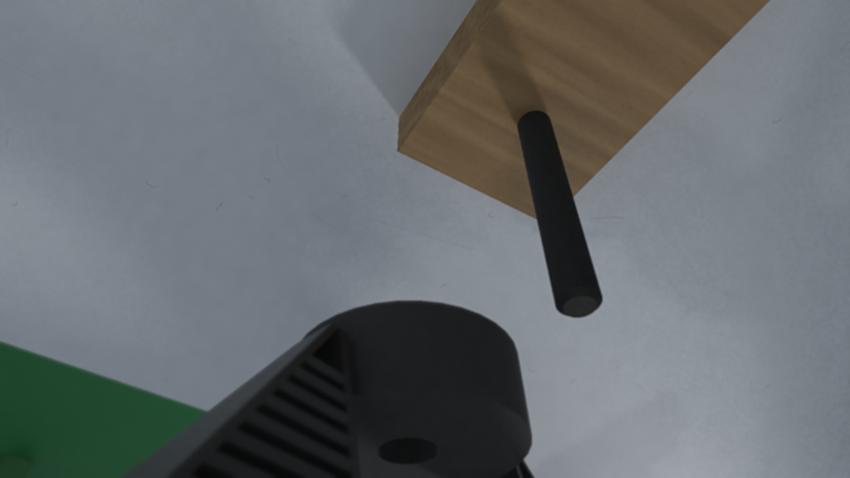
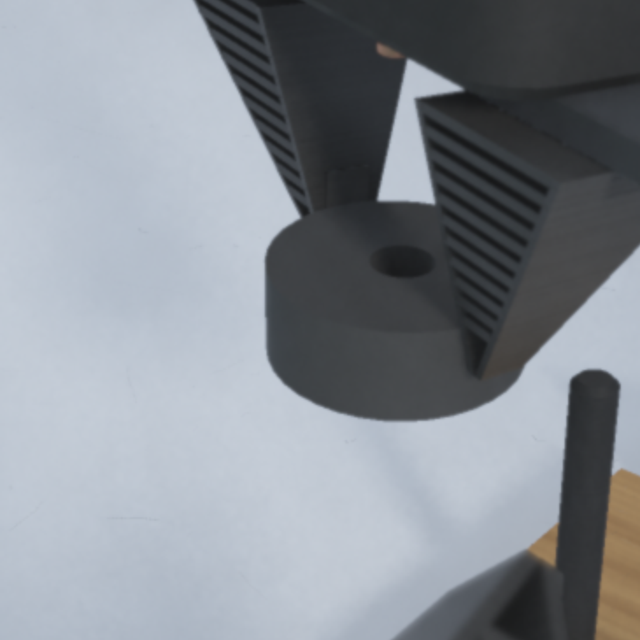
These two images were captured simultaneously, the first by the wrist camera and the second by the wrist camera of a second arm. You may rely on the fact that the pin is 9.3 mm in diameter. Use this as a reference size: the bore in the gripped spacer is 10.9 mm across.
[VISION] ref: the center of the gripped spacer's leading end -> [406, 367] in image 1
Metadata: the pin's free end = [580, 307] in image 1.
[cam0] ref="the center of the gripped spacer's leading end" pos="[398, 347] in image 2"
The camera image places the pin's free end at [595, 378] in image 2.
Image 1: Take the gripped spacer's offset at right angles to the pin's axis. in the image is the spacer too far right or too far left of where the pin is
too far left
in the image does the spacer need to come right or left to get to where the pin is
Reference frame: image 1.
right
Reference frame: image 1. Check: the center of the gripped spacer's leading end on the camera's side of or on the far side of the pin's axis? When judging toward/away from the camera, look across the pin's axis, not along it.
far side
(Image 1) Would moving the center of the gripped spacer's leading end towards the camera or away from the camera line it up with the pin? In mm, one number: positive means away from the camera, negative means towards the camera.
-3.4
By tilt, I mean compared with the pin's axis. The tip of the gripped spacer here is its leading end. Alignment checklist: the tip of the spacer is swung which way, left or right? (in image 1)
left
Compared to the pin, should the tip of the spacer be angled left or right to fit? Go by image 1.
Right.
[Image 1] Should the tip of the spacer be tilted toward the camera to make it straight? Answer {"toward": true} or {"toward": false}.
{"toward": false}
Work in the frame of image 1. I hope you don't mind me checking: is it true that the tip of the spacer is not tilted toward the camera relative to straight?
No
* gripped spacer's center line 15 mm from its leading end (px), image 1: [407, 441]
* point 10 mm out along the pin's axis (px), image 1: [590, 349]
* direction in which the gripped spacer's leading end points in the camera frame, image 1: [-0.04, -0.72, 0.69]
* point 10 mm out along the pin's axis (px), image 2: [600, 329]
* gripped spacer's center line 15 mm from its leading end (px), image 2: [402, 271]
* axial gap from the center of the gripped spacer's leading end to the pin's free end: 8.1 mm
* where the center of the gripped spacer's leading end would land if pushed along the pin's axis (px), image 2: [398, 387]
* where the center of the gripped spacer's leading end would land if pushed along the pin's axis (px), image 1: [407, 334]
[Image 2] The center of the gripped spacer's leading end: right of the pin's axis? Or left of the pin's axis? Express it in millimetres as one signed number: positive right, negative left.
-34.6
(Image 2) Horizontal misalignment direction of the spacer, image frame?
left
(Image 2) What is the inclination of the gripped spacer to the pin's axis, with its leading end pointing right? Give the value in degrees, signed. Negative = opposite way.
-1.8
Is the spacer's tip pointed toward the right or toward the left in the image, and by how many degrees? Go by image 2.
Toward the left, 1.8°
